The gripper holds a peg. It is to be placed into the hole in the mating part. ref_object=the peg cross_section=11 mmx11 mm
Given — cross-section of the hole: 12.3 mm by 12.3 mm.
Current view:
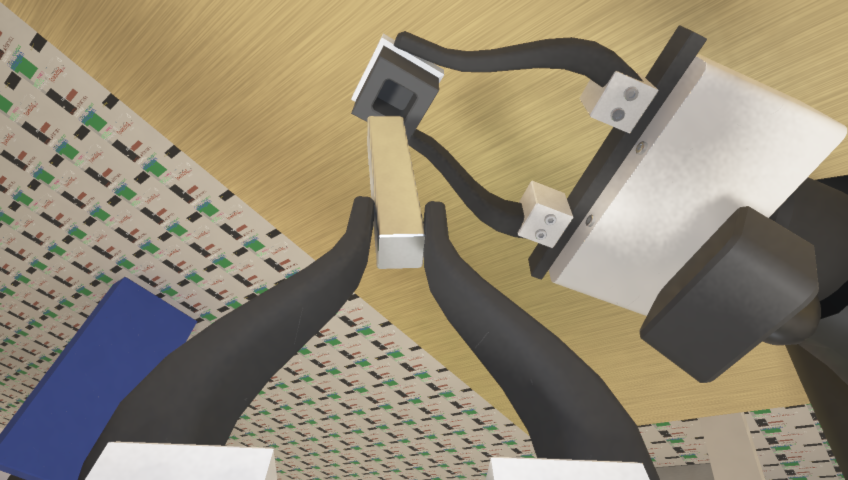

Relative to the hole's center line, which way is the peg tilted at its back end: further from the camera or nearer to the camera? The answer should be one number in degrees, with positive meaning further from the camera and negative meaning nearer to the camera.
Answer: 6
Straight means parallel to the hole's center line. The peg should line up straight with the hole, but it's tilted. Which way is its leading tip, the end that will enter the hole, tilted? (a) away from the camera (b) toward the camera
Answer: b
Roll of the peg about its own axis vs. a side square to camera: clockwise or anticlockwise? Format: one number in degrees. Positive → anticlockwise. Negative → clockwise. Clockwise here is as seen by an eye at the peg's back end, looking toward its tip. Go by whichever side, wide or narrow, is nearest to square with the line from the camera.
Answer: -9
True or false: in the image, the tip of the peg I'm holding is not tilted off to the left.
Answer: False
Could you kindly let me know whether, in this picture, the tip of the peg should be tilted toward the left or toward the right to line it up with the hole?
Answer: The tip should be tilted toward the right.
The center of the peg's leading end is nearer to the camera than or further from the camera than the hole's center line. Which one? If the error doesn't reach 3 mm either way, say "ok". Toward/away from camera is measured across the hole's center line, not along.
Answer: ok
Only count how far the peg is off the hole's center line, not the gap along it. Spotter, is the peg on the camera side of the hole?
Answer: No
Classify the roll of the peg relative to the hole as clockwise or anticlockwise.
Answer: Anticlockwise
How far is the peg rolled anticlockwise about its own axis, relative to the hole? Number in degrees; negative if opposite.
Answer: 25
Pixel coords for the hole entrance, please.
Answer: [394, 102]
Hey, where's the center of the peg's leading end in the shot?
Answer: [384, 131]
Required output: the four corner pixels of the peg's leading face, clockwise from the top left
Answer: [367, 115], [403, 116], [401, 147], [367, 146]
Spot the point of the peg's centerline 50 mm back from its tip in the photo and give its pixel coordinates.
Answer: [399, 241]
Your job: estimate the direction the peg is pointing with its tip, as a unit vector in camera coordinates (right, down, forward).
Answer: [-0.13, -0.68, 0.72]
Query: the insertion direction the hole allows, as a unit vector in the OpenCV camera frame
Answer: [0.01, -0.59, 0.81]
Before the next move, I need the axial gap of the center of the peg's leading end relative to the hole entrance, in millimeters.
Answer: 22.3 mm
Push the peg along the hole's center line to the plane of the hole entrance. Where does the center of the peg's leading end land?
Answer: [389, 105]
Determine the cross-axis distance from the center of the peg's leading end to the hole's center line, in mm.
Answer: 2.0 mm
